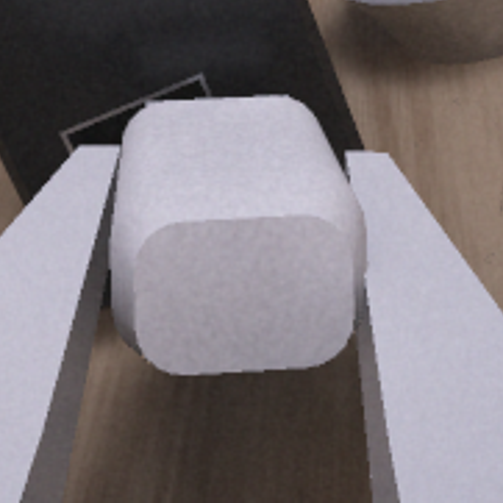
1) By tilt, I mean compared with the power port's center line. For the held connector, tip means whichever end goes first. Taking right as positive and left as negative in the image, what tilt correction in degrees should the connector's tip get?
-3°
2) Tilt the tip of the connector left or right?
Left
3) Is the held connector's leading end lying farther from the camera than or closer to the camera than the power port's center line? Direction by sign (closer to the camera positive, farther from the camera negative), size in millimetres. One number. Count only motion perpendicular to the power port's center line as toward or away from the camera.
0.9
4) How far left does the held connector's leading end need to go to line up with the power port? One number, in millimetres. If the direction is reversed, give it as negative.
9.0
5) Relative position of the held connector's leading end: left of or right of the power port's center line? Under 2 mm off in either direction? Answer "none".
Right
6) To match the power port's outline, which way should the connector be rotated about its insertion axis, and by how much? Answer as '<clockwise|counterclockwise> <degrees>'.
counterclockwise 20
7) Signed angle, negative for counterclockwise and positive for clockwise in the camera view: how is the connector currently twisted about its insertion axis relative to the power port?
20°
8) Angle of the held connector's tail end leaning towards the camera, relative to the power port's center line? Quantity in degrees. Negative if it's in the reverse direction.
13
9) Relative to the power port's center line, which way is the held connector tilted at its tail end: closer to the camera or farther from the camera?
Closer
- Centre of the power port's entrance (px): x=150, y=145
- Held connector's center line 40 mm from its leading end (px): x=239, y=264
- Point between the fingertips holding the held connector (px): x=232, y=170
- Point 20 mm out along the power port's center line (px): x=164, y=228
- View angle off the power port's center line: 29°
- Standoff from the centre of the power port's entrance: 5.5 mm
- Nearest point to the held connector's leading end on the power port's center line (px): x=154, y=166
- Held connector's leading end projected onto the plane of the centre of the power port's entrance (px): x=213, y=123
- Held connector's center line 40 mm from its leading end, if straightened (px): x=275, y=344
